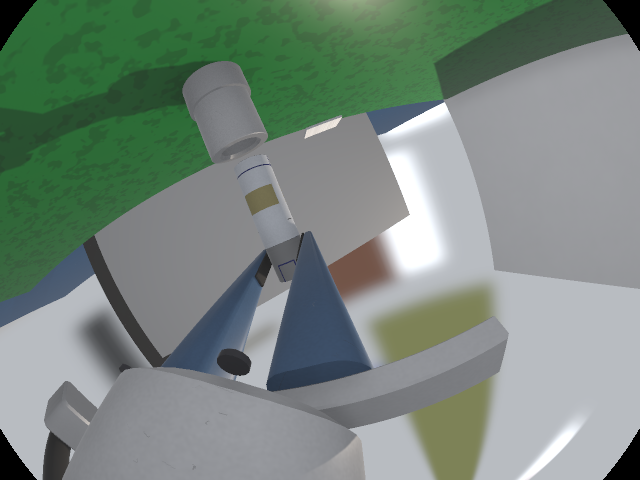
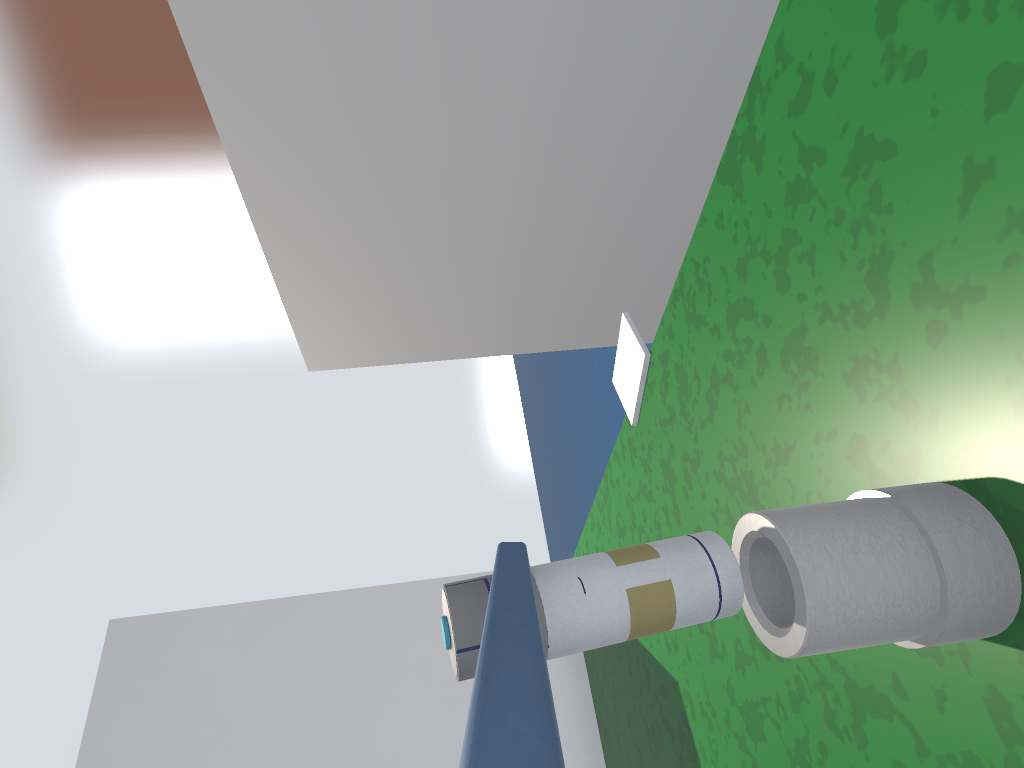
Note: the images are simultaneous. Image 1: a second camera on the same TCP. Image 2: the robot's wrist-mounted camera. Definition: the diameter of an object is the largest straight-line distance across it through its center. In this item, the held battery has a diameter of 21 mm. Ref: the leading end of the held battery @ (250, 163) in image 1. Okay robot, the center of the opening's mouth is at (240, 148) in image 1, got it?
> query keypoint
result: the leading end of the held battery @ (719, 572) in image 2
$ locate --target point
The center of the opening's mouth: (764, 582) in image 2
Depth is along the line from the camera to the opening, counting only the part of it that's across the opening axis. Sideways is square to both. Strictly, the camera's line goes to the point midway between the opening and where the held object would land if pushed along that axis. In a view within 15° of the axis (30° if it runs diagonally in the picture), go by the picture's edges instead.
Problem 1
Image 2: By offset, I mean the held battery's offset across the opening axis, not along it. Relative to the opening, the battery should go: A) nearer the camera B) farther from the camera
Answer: A
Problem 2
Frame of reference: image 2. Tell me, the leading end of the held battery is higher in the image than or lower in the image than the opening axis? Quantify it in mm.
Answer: 4 mm higher
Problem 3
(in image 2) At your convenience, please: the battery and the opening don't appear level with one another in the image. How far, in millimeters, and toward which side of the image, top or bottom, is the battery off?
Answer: Toward the top, 4 mm
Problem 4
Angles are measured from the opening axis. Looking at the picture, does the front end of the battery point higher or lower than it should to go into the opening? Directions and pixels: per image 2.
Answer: higher
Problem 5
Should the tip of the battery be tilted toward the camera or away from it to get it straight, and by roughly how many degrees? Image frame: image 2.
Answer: Toward the camera, 6°
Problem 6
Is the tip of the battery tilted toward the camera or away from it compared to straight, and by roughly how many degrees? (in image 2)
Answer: Away from the camera, 6°
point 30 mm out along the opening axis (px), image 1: (261, 195)
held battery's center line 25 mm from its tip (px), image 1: (265, 201)
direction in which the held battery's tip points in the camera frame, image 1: [-0.38, -0.92, -0.08]
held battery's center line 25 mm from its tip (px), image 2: (630, 592)
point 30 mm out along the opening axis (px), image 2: (649, 598)
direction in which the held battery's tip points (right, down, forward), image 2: [0.96, -0.12, 0.24]
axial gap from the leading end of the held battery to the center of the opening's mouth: 9 mm
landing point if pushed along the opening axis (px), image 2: (753, 567)
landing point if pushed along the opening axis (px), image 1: (244, 149)
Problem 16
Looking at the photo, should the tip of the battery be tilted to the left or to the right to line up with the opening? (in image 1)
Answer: To the left.
